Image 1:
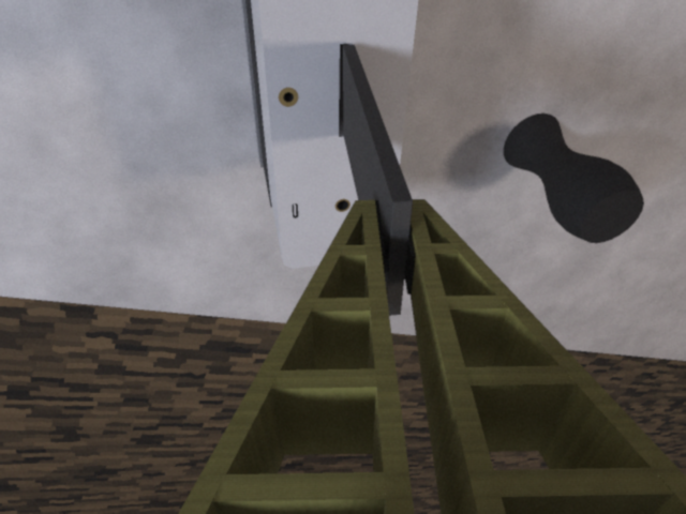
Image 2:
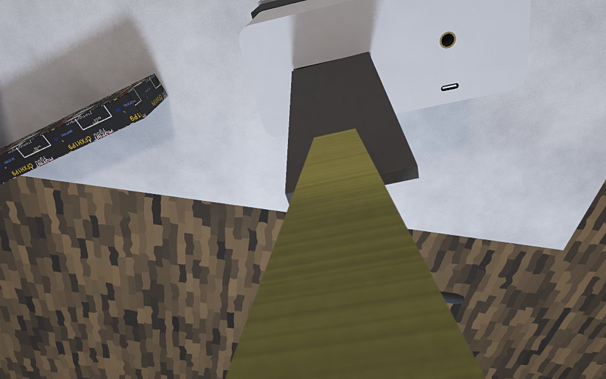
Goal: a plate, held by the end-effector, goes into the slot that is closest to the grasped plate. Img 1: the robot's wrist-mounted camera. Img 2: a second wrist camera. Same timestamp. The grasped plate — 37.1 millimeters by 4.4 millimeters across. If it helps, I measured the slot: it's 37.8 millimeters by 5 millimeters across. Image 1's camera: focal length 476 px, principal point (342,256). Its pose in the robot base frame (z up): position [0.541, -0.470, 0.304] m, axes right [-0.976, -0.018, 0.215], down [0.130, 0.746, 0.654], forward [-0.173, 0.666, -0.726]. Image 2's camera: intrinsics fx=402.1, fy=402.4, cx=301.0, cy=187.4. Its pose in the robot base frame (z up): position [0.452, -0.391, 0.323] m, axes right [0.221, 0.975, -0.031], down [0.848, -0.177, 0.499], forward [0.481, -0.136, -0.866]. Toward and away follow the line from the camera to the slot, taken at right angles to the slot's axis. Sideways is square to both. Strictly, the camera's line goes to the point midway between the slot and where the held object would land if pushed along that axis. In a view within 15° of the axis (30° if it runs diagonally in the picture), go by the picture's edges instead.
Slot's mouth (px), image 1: (345,93)
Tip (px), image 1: (348,93)
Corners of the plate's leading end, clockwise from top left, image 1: (342,44), (354,44), (354,136), (343,137)
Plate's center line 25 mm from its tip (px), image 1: (357,123)
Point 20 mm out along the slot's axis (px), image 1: (357,115)
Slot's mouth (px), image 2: (332,65)
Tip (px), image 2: (330,65)
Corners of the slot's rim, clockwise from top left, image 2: (293,69), (370,51), (371,62), (295,79)
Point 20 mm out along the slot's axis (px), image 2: (333,76)
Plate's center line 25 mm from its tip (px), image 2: (333,85)
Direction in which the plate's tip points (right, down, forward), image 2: [0.00, -0.59, 0.81]
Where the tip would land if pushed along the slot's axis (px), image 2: (330,64)
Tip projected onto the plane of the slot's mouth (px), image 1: (347,91)
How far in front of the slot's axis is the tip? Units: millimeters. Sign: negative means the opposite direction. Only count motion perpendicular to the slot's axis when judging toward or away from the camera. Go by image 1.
0
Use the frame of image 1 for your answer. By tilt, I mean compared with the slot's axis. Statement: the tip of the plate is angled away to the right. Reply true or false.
true
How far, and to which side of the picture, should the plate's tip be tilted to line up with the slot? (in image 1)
6° to the left
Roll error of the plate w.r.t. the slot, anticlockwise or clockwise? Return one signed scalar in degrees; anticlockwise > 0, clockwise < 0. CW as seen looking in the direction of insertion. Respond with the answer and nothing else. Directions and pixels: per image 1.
2
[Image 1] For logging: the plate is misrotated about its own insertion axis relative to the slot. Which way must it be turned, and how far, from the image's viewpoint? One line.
clockwise 2 degrees
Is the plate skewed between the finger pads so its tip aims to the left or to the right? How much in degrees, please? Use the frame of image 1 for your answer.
6° left
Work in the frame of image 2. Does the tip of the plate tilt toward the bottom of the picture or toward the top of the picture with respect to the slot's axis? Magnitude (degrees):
6° up
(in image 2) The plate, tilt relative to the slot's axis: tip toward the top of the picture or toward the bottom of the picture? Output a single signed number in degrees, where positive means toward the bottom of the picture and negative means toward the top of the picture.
-6
